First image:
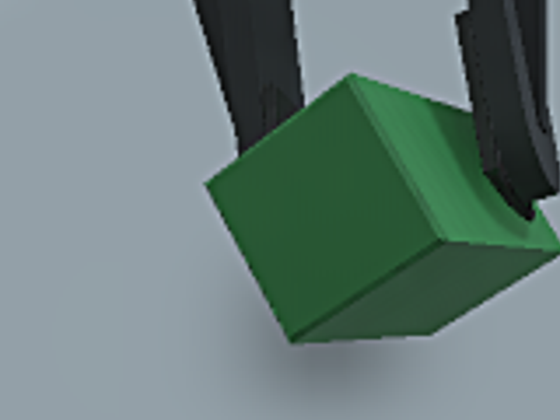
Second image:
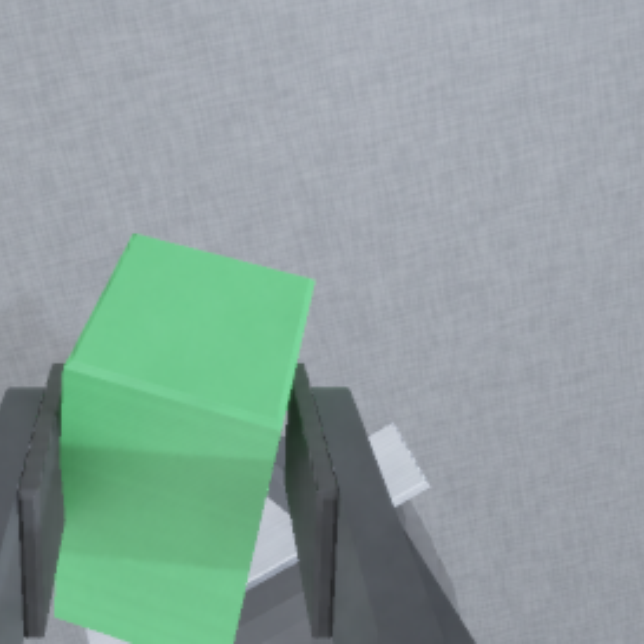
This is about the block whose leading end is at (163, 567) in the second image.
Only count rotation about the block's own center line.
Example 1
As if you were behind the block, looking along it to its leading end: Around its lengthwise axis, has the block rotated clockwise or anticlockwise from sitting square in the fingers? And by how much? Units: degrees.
16 deg clockwise

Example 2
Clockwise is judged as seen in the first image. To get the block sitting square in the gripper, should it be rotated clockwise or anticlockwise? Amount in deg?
16 deg clockwise

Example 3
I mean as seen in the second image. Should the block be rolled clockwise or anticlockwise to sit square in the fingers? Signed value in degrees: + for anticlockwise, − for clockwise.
16

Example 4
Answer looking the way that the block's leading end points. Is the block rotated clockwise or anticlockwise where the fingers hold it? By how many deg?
16 deg clockwise

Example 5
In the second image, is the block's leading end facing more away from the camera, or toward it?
away
